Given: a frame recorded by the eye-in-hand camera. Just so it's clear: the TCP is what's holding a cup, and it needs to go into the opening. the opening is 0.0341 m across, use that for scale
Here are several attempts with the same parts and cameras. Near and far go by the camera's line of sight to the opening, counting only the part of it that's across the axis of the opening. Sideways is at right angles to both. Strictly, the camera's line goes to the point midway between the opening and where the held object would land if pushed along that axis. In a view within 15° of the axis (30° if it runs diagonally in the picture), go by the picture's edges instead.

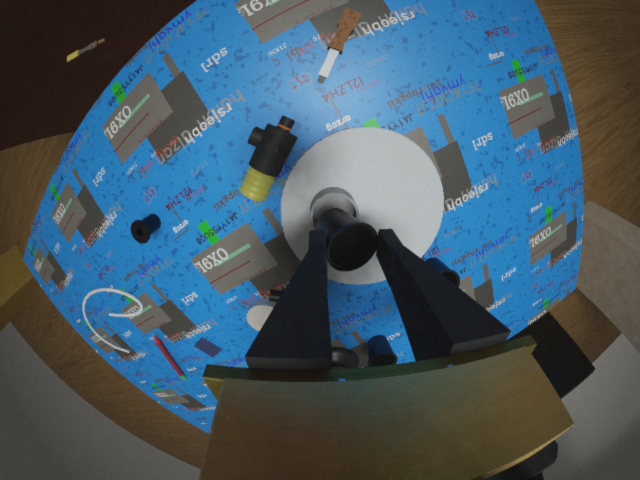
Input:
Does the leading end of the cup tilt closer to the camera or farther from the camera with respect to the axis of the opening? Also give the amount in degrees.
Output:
closer, 10°
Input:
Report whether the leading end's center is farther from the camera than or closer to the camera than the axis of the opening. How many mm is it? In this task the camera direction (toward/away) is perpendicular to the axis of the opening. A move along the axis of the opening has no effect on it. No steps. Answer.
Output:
farther, 2.0 mm
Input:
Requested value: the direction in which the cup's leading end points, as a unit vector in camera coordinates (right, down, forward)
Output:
[-0.33, -0.50, 0.80]
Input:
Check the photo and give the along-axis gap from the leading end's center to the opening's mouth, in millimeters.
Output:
8.4 mm

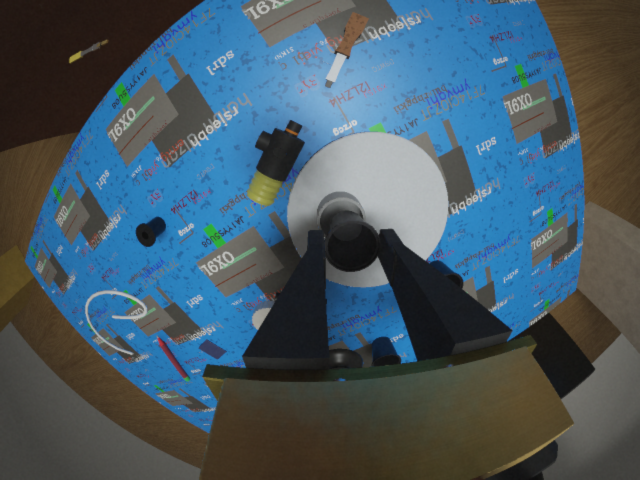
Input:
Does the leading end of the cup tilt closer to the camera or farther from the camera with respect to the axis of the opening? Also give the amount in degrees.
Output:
0°
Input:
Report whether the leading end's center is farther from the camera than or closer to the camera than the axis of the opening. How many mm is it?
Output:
farther, 2.3 mm
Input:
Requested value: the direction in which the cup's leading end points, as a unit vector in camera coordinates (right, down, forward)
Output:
[-0.02, -0.44, 0.90]
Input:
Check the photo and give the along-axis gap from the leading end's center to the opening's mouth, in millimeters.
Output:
7.0 mm

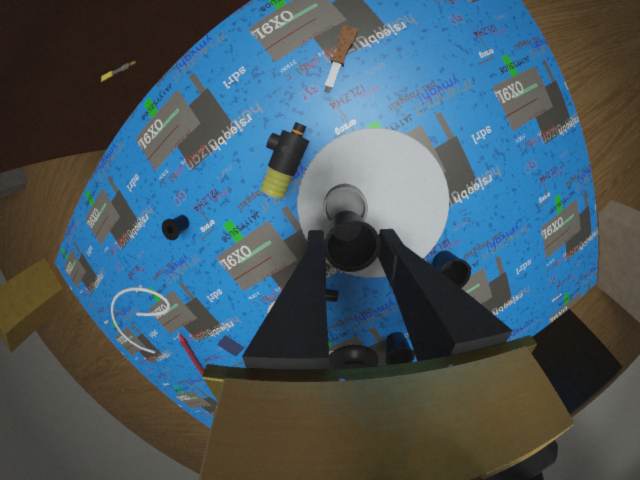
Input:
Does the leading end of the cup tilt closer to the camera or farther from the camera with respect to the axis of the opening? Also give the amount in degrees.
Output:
closer, 5°
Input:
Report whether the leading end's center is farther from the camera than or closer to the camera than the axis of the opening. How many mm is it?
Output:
farther, 6.6 mm
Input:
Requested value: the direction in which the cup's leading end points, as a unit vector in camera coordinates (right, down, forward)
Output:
[-0.02, -0.44, 0.90]
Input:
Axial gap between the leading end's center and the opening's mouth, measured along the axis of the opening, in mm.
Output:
Hard to tell when looking along the axis: roughly 14 to 36 mm. A look from the side would settle it.

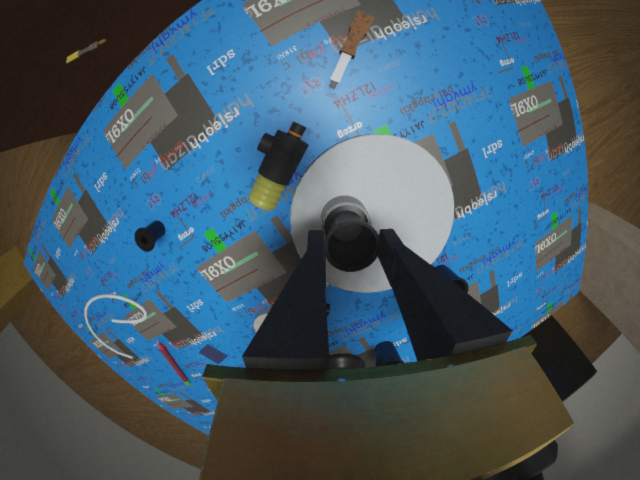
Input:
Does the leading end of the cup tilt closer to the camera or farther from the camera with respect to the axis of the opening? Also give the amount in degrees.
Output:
0°
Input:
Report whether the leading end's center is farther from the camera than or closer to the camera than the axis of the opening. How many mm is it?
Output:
0.0 mm
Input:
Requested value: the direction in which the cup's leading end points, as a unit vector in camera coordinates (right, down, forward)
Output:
[-0.02, -0.44, 0.90]
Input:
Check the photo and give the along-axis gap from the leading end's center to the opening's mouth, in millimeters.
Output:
0.1 mm

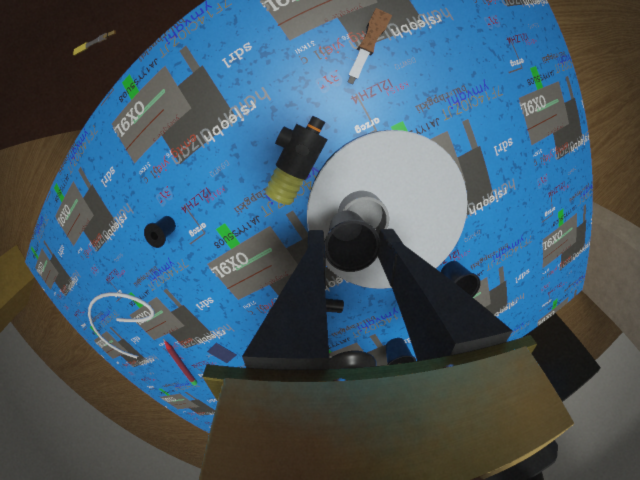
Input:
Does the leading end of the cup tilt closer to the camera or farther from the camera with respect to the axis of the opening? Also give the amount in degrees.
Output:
0°
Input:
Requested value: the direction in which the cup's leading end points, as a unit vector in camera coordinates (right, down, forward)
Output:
[-0.02, -0.44, 0.90]
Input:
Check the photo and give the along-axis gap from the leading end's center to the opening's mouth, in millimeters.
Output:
0.2 mm

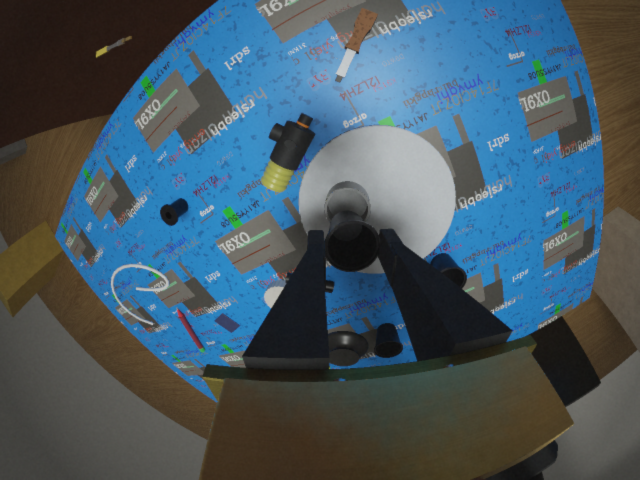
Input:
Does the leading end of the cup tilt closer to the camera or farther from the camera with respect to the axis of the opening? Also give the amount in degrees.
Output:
farther, 4°
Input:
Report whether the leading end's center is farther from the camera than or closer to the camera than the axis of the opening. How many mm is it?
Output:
farther, 4.8 mm
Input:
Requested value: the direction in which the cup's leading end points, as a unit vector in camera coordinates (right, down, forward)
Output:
[-0.02, -0.44, 0.90]
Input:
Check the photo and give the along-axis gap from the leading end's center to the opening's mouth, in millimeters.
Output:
21.6 mm

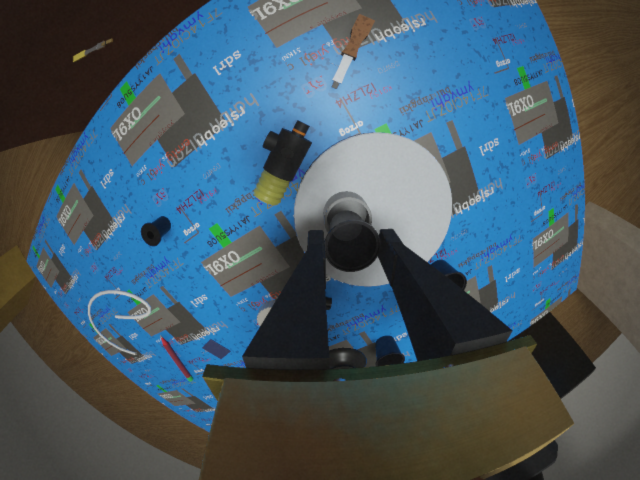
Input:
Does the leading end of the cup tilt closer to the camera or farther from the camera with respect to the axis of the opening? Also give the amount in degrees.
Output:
0°
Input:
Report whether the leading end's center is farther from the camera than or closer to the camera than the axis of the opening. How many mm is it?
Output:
farther, 0.3 mm
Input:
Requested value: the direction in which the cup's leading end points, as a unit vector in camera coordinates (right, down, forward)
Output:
[-0.02, -0.44, 0.90]
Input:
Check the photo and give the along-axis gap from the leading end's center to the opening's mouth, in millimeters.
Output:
8.9 mm

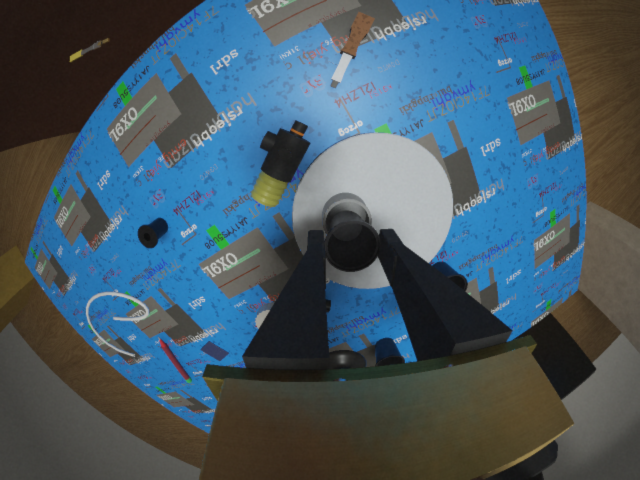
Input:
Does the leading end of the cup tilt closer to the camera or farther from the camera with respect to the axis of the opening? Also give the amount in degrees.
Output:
0°
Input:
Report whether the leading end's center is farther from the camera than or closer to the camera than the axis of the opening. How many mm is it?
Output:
farther, 0.7 mm
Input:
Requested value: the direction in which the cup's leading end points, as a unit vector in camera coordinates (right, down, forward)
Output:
[-0.02, -0.44, 0.90]
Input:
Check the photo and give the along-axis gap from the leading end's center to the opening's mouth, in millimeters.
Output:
4.7 mm
